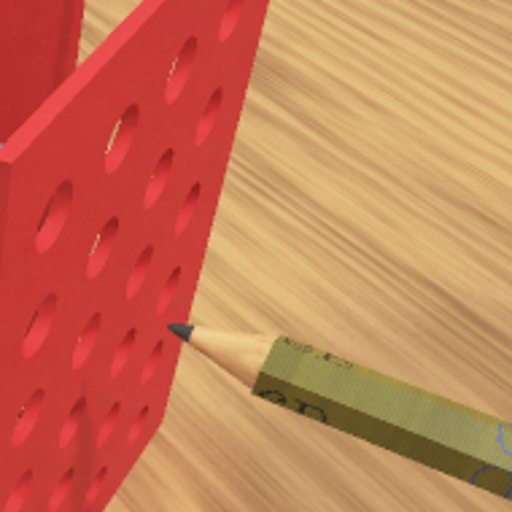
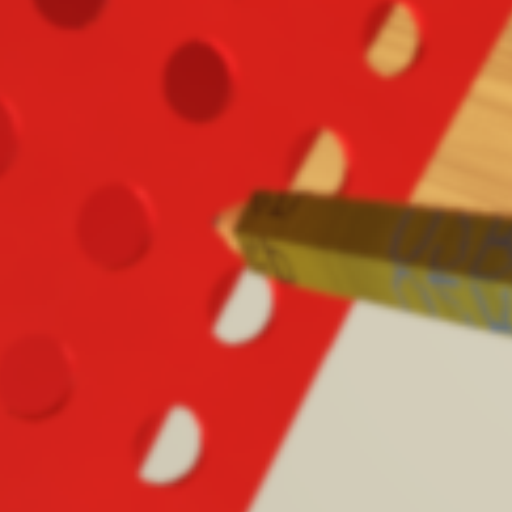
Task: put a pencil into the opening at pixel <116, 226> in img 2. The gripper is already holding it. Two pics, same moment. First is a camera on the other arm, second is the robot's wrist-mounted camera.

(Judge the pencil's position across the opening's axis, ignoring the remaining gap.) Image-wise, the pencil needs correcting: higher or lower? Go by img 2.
Lower

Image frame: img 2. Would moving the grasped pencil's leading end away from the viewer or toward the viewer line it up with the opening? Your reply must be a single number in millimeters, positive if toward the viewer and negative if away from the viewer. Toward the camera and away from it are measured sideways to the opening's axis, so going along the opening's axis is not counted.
5.6

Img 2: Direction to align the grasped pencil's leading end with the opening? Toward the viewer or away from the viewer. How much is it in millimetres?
Toward, 5.6 mm

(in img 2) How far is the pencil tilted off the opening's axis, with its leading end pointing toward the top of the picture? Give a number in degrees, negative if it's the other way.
-2

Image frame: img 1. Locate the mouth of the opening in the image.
(103, 247)

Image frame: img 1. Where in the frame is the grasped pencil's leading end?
(168, 325)

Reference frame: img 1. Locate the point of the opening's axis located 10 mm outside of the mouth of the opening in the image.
(171, 272)

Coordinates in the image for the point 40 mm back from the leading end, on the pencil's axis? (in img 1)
(484, 451)

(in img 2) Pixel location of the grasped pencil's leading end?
(216, 221)

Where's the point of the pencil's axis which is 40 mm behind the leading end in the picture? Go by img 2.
(433, 259)

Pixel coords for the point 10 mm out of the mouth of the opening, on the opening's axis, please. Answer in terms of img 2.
(149, 238)

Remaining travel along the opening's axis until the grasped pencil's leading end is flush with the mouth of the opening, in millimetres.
12.5 mm

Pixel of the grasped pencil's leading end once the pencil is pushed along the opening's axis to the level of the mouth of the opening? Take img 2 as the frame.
(171, 207)

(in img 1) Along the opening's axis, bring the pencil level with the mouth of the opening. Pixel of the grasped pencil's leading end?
(83, 292)

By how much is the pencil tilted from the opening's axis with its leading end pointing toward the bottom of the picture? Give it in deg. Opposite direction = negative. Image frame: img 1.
-1
